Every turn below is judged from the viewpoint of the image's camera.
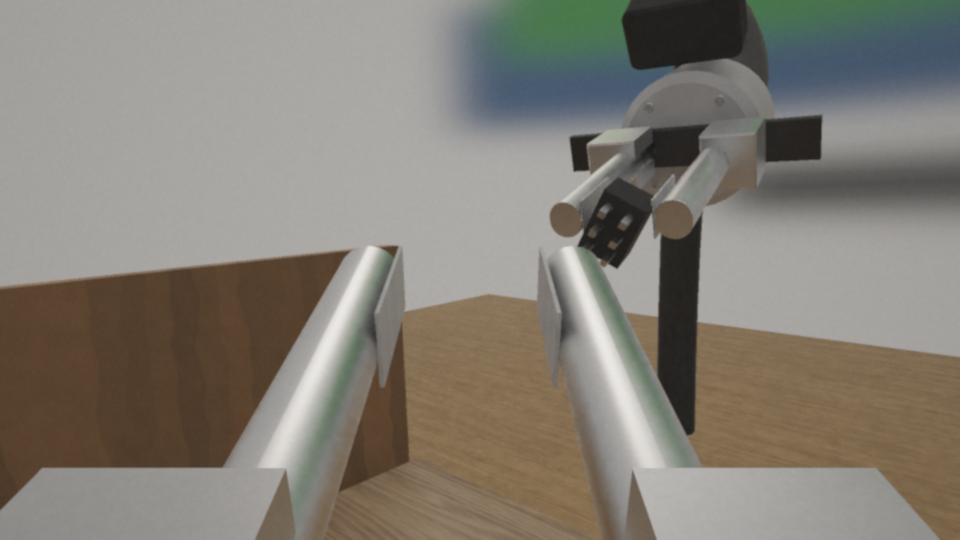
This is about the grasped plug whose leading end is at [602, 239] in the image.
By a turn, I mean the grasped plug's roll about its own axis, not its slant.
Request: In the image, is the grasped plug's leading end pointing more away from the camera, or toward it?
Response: toward
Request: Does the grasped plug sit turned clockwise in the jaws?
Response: yes
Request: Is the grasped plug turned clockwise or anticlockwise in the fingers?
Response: clockwise
